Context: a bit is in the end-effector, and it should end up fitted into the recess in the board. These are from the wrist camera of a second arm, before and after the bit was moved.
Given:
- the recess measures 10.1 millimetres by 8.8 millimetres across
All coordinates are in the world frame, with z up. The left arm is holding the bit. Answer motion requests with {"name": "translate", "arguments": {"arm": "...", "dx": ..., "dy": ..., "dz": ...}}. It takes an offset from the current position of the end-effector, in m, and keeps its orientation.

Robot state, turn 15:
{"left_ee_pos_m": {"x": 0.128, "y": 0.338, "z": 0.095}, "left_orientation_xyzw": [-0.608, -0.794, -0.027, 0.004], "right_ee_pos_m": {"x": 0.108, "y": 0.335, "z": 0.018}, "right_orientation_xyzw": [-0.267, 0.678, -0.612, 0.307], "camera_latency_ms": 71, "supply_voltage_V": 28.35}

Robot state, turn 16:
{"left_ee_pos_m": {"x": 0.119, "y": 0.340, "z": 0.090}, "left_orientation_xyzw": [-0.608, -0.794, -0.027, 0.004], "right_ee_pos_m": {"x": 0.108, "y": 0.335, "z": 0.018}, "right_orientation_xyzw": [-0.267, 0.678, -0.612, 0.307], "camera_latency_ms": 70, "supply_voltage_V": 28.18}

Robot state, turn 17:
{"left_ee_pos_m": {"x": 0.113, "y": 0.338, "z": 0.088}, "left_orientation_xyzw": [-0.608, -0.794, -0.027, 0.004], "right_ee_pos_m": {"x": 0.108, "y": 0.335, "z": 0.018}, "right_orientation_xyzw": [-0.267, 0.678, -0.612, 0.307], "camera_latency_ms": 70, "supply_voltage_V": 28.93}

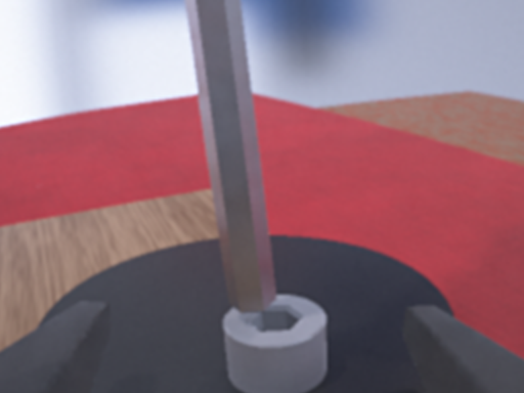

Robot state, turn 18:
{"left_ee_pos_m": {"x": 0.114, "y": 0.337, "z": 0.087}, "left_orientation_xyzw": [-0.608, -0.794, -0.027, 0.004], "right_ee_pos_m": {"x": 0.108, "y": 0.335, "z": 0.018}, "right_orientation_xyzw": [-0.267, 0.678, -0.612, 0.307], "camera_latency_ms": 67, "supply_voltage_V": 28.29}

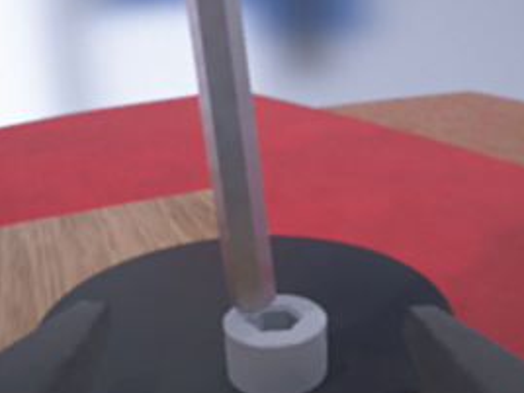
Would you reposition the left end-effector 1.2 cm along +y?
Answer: {"name": "translate", "arguments": {"arm": "left", "dx": 0.000, "dy": 0.012, "dz": 0.000}}
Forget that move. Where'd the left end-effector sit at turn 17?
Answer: {"x": 0.113, "y": 0.338, "z": 0.088}
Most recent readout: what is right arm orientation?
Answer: [-0.267, 0.678, -0.612, 0.307]
